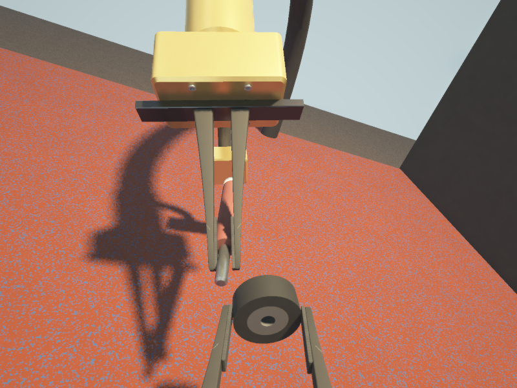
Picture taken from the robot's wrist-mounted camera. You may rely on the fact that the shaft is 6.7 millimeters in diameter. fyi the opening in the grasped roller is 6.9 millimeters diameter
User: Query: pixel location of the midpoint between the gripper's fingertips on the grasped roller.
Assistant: (266, 310)

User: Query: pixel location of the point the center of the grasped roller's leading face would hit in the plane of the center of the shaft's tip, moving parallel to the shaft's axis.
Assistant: (264, 294)

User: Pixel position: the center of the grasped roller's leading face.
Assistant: (264, 297)

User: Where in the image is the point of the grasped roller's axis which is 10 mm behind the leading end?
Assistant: (266, 314)

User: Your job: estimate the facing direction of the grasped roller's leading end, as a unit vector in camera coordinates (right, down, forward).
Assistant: [-0.10, -0.48, 0.87]

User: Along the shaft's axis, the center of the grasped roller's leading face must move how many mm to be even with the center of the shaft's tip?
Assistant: 2 mm

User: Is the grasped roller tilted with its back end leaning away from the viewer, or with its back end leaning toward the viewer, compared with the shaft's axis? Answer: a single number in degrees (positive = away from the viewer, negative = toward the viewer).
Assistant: 0

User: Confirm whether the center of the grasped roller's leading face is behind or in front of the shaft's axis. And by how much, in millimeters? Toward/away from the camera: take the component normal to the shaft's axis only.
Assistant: behind, 7 mm

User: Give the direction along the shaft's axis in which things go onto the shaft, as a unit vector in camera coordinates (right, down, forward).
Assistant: [-0.02, -0.47, 0.88]

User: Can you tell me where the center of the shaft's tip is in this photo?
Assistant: (220, 283)

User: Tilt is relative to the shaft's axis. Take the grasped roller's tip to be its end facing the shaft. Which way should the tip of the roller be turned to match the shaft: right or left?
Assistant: Right

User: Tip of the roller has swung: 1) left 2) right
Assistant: 1

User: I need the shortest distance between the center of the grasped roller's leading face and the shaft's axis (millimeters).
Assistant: 23 mm
